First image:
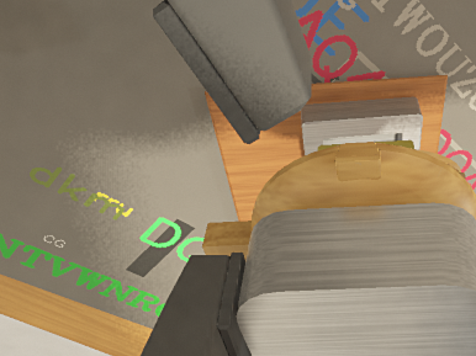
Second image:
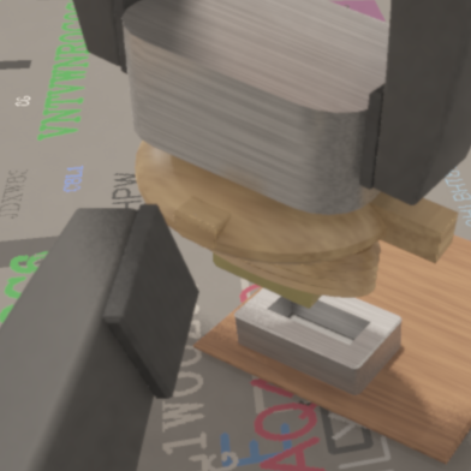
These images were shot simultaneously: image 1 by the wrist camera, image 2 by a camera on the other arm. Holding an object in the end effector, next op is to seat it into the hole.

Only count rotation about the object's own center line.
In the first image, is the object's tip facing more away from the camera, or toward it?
away
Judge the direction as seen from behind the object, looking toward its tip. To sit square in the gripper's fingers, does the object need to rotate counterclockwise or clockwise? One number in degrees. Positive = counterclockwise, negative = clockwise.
-3.9
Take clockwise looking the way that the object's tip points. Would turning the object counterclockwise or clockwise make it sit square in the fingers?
clockwise
